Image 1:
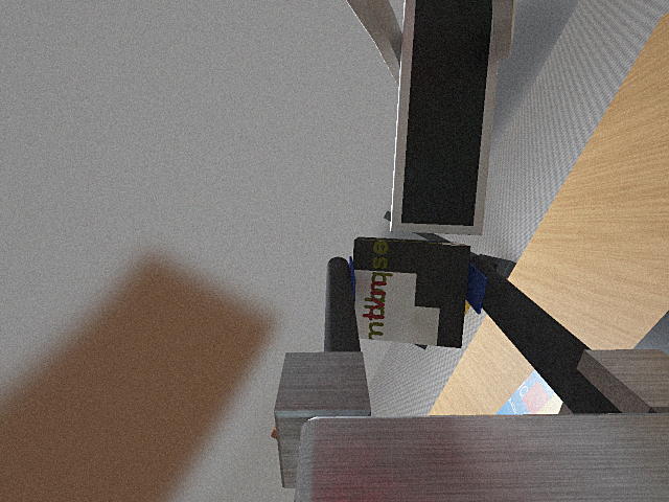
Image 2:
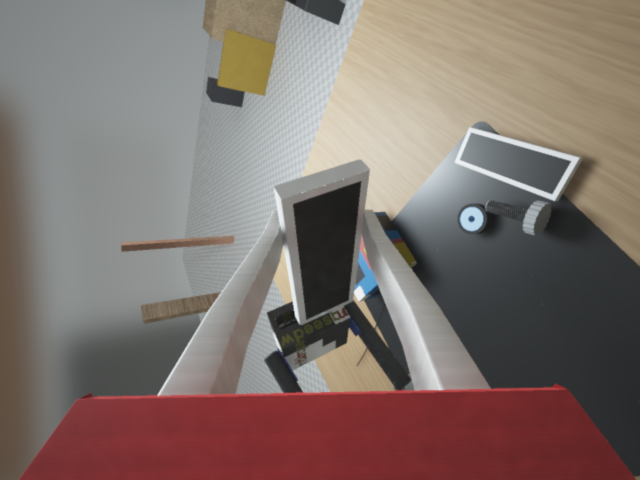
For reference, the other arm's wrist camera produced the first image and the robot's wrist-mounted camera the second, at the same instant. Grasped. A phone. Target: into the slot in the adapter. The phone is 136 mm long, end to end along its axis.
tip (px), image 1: (434, 233)
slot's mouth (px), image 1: (406, 240)
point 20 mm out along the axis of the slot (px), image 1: (409, 206)
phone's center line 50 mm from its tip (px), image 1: (441, 143)
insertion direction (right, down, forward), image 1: [-0.04, 0.99, 0.10]
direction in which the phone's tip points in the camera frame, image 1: [-0.04, 0.99, 0.10]
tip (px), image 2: (324, 307)
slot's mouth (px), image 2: (306, 310)
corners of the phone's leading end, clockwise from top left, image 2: (294, 314), (347, 290), (353, 300), (300, 325)
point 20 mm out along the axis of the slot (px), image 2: (304, 298)
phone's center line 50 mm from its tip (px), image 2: (324, 273)
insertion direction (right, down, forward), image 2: [0.00, 0.64, 0.77]
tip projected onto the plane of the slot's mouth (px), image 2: (324, 310)
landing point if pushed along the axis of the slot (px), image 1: (433, 242)

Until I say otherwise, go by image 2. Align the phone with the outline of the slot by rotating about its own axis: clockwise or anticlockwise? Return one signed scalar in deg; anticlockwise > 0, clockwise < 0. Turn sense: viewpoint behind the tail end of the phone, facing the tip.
0

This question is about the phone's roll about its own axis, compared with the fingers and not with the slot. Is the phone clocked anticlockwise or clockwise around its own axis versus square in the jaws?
anticlockwise

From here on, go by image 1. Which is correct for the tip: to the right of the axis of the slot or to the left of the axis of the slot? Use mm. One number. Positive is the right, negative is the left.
15.0

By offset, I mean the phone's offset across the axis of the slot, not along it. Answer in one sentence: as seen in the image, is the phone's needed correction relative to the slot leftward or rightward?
Its needed correction is leftward.
